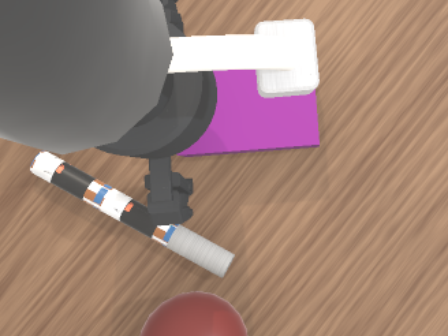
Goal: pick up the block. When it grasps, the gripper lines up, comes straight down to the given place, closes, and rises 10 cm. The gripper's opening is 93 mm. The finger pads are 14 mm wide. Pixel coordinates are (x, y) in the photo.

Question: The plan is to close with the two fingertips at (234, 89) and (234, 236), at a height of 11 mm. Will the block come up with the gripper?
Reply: No.
